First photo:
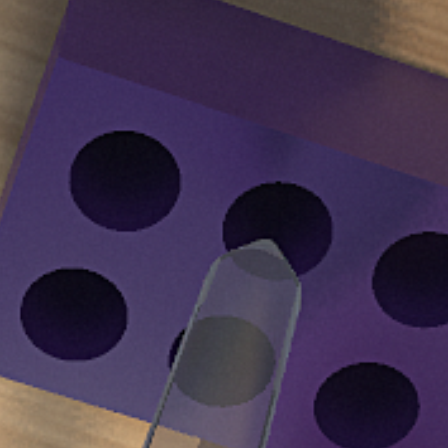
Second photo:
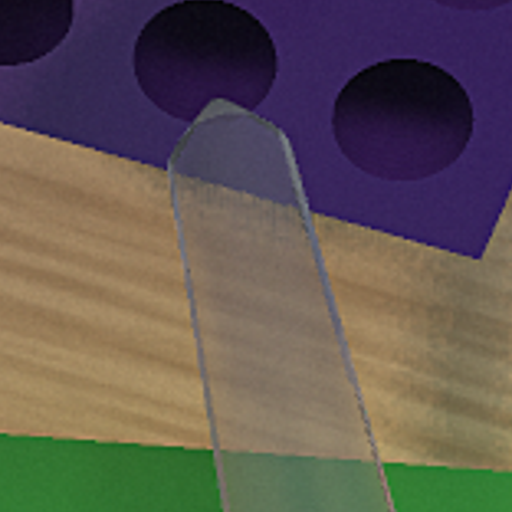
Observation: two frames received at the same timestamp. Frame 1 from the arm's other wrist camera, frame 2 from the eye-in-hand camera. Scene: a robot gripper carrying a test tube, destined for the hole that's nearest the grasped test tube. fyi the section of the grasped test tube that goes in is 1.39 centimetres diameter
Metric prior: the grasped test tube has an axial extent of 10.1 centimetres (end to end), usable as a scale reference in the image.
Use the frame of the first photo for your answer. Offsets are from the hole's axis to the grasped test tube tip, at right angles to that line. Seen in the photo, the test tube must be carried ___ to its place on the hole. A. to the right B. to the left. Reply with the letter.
A
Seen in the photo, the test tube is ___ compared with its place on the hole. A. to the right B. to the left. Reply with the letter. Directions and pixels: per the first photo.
B
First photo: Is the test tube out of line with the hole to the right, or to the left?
left
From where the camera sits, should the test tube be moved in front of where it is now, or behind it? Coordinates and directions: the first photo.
behind
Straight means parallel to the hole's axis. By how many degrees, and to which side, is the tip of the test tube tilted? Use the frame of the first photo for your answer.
10.7° to the right
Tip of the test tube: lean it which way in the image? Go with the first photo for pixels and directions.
Left
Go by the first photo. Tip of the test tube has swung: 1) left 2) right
2
